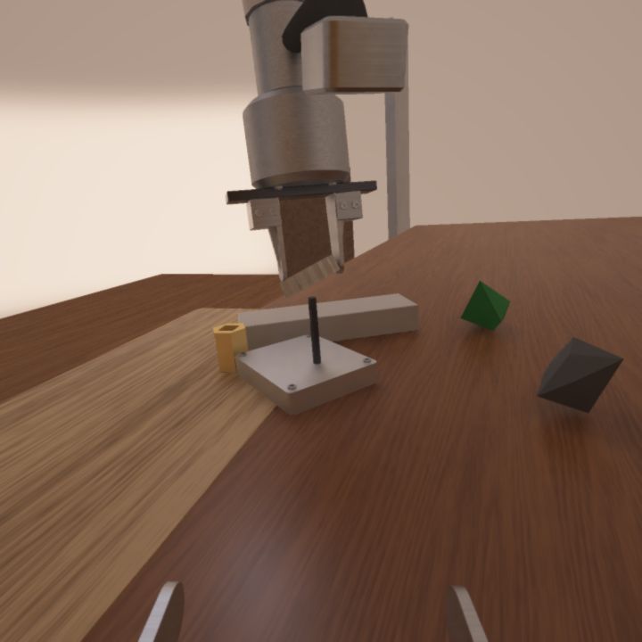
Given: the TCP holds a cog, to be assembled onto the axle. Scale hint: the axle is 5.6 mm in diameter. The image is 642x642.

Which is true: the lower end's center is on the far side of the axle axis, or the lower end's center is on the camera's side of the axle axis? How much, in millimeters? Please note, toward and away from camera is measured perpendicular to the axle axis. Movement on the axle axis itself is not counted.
Can't tell exactly from this view: probably between 2 mm to the camera's side and 10 mm to the far side. A closer look or another angle would help.
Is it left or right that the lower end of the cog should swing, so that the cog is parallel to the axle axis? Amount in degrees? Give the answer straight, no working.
left, 24.1°
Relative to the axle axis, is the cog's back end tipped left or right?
left
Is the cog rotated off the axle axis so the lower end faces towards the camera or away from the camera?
towards
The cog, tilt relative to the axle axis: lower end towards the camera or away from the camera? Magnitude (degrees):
towards, 9.8°
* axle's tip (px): [311, 297]
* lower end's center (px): [313, 283]
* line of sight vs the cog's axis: 88.0°
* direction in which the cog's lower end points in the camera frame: [0.48, 0.87, 0.12]
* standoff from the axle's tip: 9 mm
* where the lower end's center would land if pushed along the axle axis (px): [314, 296]
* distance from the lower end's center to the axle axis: 3 mm
